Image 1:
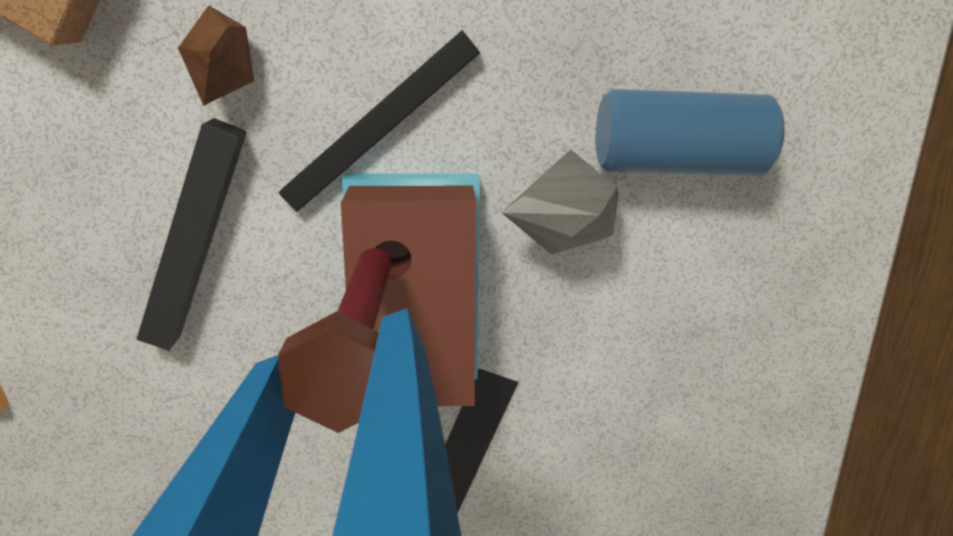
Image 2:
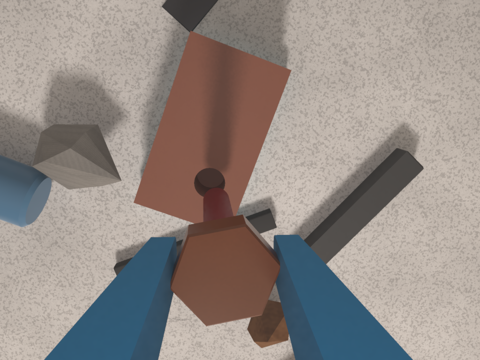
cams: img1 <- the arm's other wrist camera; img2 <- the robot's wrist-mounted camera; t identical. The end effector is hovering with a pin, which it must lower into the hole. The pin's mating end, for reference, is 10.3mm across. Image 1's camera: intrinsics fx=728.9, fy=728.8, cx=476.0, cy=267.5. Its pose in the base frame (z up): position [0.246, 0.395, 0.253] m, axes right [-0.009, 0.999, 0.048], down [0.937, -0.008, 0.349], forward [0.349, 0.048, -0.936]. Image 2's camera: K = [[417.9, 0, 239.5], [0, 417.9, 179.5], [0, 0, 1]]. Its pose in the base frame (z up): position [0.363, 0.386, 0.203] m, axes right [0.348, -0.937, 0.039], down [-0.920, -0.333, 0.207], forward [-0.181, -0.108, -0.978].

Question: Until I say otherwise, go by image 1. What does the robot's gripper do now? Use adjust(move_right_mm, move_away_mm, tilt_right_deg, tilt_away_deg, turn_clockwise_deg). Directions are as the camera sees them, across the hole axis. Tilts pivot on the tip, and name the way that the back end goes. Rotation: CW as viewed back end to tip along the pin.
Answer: adjust(4.8, 2.0, 2, -2, 0)
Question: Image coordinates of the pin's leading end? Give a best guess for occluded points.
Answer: [375, 262]
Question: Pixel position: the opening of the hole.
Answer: [391, 259]
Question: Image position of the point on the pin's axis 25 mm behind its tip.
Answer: [363, 295]
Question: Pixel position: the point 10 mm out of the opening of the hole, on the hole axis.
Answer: [389, 270]
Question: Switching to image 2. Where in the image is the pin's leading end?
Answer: [216, 199]
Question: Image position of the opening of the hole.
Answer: [209, 183]
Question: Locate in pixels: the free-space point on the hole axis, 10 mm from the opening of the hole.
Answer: [208, 188]
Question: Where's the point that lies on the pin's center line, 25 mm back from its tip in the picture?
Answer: [218, 218]
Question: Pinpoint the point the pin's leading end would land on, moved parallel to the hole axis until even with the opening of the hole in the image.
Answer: [216, 193]
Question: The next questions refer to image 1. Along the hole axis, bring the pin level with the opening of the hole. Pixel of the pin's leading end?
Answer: [378, 250]
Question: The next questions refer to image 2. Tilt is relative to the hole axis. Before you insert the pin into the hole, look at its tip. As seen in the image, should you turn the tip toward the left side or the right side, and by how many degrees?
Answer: The right side, 3 degrees
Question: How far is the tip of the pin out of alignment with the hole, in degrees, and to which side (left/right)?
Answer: 3 degrees, left
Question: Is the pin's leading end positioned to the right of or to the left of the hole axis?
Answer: right
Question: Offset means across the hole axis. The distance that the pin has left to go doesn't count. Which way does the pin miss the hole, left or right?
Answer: right
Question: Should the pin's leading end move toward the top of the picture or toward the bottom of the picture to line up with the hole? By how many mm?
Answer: 4.3 mm up
